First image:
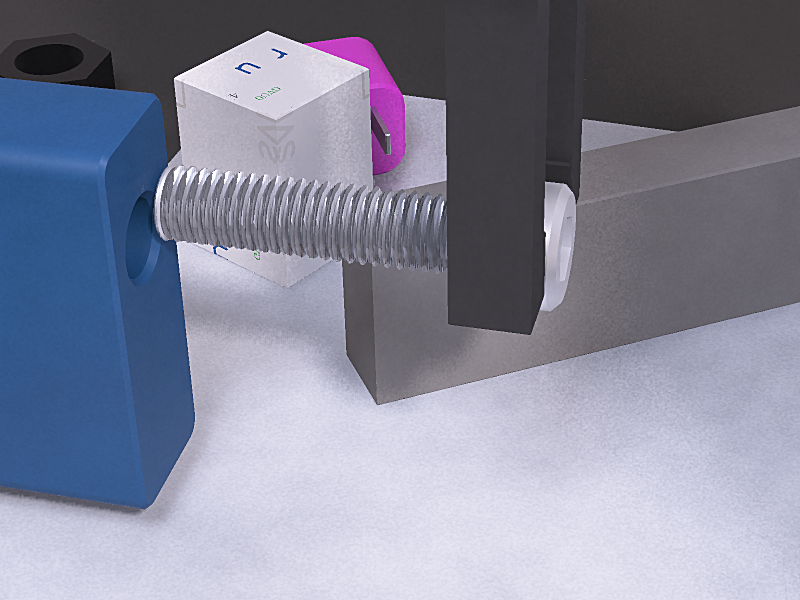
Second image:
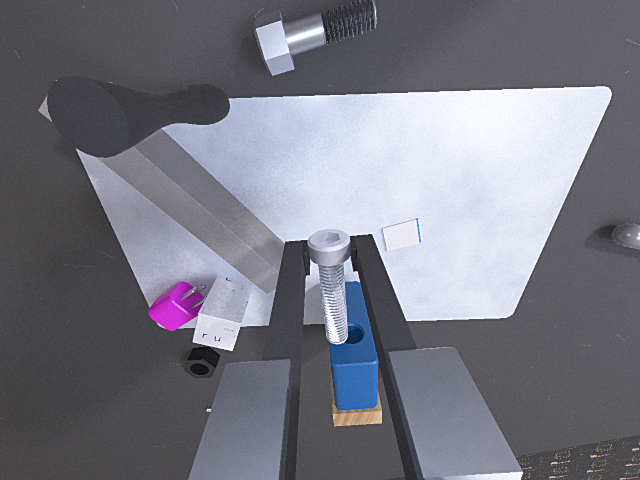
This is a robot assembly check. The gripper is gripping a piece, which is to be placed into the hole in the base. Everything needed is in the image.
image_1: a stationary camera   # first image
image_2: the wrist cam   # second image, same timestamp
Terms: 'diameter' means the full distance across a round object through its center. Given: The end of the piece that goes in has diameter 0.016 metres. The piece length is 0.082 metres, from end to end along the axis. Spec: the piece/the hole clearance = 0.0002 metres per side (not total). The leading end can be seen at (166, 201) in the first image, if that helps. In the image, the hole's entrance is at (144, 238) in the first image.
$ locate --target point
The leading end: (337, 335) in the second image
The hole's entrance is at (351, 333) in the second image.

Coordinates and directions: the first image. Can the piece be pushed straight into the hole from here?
No. Shift the piece 7.9 mm toward the bottom of the picture and 7.6 mm toward the viewer. Then guide it straight in.
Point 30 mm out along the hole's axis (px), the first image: (287, 256)
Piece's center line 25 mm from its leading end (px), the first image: (284, 215)
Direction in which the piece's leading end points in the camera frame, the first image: [-0.97, -0.12, 0.22]
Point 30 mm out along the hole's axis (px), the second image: (349, 302)
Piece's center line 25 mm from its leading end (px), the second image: (334, 310)
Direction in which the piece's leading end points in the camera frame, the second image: [0.09, 0.87, 0.49]
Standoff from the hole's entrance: 1.1 mm
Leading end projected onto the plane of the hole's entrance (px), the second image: (337, 336)
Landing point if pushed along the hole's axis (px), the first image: (161, 201)
